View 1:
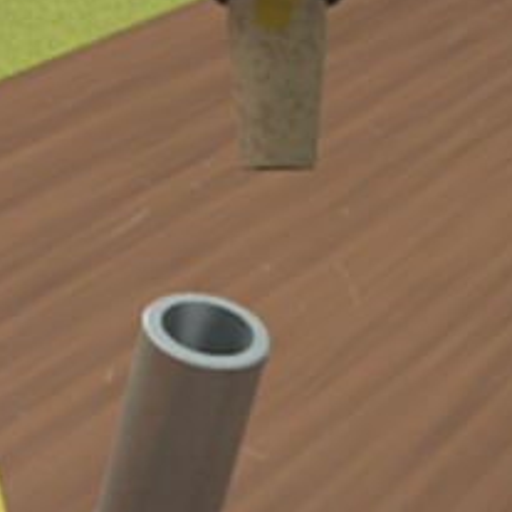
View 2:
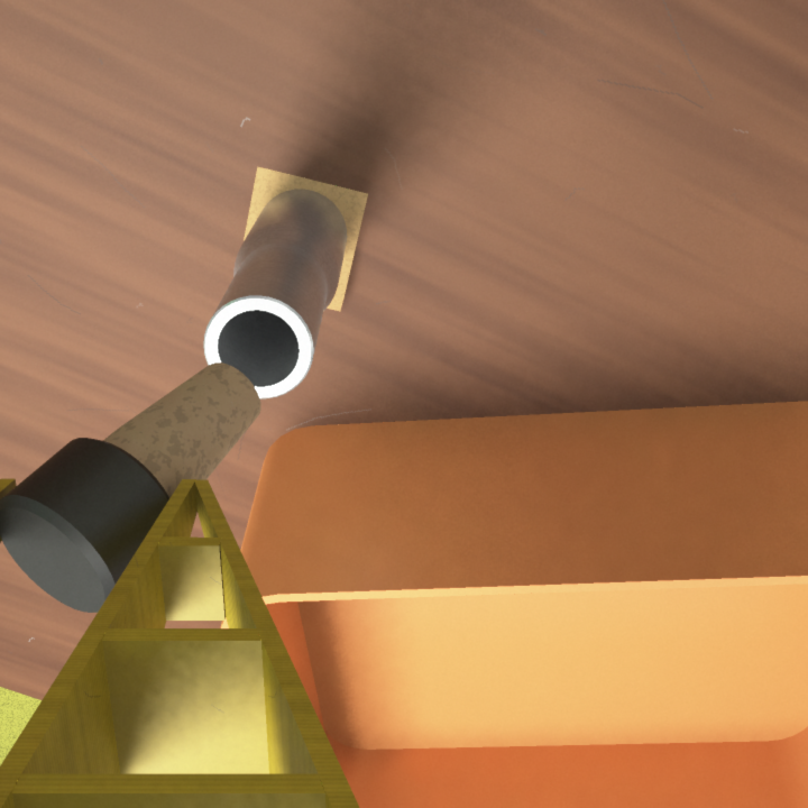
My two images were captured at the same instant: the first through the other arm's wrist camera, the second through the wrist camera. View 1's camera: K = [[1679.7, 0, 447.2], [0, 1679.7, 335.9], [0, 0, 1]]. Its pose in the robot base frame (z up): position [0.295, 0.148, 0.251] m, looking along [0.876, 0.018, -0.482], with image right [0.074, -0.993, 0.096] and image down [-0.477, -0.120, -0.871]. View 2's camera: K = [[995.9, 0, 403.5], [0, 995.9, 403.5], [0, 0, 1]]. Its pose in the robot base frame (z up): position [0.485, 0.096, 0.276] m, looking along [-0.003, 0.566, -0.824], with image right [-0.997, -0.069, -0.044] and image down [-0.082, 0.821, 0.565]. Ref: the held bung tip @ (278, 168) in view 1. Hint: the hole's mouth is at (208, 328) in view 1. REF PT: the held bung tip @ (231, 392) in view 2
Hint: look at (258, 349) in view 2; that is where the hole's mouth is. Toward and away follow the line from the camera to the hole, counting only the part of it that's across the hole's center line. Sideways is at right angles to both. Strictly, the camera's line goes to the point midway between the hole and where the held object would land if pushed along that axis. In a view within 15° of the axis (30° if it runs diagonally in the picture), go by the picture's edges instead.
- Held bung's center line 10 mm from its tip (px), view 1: (277, 96)
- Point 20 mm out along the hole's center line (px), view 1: (238, 213)
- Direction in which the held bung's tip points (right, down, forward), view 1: [0.00, 1.00, 0.04]
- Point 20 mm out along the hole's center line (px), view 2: (241, 393)
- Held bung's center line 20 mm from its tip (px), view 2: (140, 477)
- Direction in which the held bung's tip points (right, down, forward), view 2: [0.49, -0.57, 0.66]
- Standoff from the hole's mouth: 28.6 mm
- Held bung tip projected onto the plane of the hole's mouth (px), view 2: (257, 328)
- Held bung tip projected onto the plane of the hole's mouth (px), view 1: (232, 334)
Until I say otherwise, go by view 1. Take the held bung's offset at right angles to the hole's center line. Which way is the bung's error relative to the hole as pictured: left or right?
Right
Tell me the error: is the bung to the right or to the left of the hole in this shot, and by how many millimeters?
To the right, 3.7 millimeters
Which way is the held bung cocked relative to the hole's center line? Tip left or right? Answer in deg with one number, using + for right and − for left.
+15.6
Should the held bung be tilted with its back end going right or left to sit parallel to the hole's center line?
Right
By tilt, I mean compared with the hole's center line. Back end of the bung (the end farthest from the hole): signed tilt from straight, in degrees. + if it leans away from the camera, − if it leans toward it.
30.4°
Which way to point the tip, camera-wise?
Away from the camera.
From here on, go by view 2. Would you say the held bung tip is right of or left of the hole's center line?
Left
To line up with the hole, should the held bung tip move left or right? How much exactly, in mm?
Right, 1.4 mm
